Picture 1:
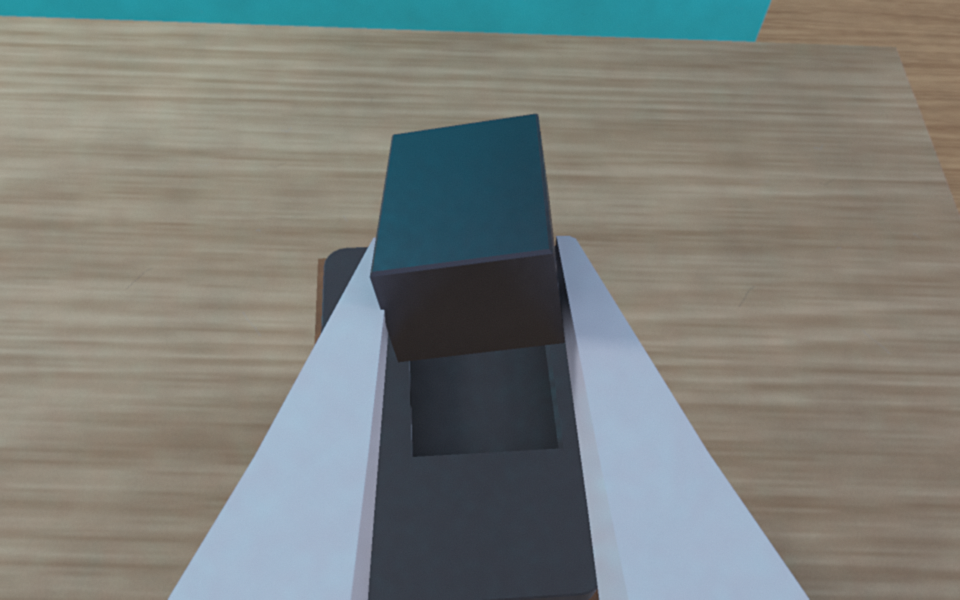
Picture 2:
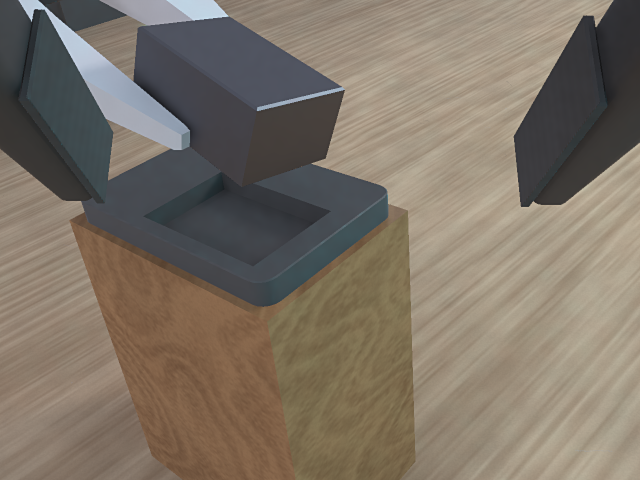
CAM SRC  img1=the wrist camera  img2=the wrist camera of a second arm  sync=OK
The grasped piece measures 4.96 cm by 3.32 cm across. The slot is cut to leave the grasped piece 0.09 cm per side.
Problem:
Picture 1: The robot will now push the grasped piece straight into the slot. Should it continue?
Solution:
Not yet. Tilt the grasped piece's back end 12° right and 15° closer to the camera, pivoting on its bottom. Turn it 3° counterclockwise, as seen from its back end. Move the grasped piece 0.7 mm right and 3.8 mm closer to the camera. Then push it straight in.

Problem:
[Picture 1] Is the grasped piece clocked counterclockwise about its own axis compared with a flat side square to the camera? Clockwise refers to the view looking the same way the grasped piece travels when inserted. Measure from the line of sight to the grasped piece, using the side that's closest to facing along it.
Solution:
no
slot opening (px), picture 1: (480, 354)
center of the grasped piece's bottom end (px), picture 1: (481, 274)
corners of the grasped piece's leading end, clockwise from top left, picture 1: (416, 218), (547, 201), (562, 343), (402, 362)
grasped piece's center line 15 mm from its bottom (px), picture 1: (469, 219)
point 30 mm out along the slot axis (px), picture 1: (483, 288)
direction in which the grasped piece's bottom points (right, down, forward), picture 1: [0.16, 0.74, 0.66]
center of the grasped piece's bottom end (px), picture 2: (228, 131)
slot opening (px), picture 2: (235, 213)
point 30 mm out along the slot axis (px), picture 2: (218, 128)
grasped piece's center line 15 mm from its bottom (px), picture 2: (236, 85)
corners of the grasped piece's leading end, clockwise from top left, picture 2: (134, 103), (218, 86), (322, 159), (241, 187)
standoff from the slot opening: 29.7 mm
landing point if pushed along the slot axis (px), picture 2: (244, 216)
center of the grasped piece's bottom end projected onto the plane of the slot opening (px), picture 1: (477, 341)

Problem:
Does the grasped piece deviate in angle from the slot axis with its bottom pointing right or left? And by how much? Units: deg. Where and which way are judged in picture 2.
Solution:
18° left

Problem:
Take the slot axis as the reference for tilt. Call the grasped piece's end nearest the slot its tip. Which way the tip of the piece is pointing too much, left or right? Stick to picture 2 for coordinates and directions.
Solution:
It points too much to the left.
